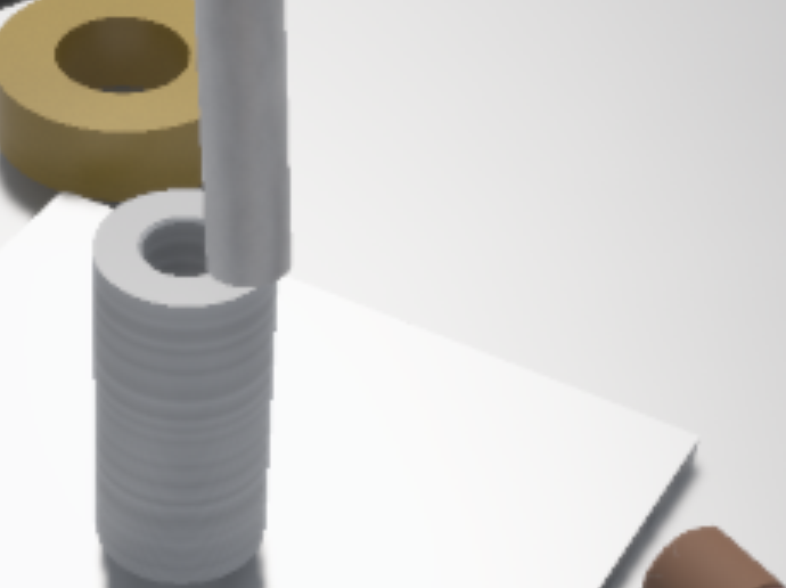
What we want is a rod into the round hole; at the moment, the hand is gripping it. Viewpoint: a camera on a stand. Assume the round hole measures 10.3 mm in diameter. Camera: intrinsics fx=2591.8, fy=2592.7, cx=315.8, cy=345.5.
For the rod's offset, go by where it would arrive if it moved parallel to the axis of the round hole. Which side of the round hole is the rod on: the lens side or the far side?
the lens side
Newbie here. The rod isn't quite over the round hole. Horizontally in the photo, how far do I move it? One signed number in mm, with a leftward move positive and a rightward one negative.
+7.0 mm
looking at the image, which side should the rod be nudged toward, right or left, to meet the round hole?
left
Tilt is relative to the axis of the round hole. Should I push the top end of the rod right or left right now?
Right
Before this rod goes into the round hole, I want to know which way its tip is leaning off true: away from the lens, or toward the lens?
Toward the lens
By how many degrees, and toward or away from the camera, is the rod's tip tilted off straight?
7.2 degrees, toward the camera.
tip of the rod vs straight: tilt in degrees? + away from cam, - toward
-7.2°
